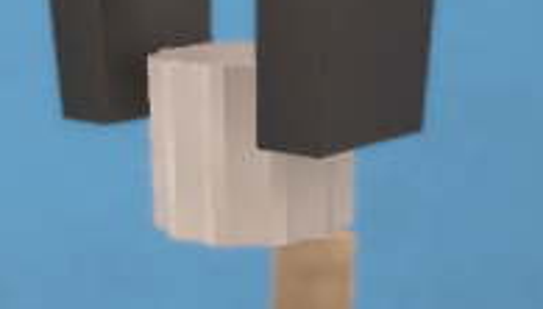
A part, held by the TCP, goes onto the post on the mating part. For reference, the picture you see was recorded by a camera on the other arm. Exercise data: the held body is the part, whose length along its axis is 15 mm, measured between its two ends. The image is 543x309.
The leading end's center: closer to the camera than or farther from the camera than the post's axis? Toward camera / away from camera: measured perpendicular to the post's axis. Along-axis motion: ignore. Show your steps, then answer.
Leading end at (253, 220), post at (313, 233)
Gap along the axis ≈ 2.5 mm
Pushed straight on, it lands at (253, 246)
Its miss has a component of 13.5 px closer to the camera
Scale that way ≈ 1.95 px/mm
Offset = 13.5 / 1.95 = 6.9 mm
Final answer: closer

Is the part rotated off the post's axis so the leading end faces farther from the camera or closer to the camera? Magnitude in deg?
farther, 5°

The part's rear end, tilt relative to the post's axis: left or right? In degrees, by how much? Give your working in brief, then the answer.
Leading end at (253, 220)
10 mm back along its center line: (251, 111)
If it were straight, that would be at (254, 110)
The difference has a component of 2.3 px left
At about 11.17 px/mm, that's 2.3 / 11.17 = 0.2 mm
Its rear end leans asin(0.2 / 10) = 1° that way, so its leading end points right
Final answer: left, 1°
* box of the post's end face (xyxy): [272, 226, 354, 241]
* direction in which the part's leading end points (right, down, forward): [0.03, 0.94, 0.33]
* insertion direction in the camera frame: [0.00, 0.97, 0.25]
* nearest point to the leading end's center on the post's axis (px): (314, 208)
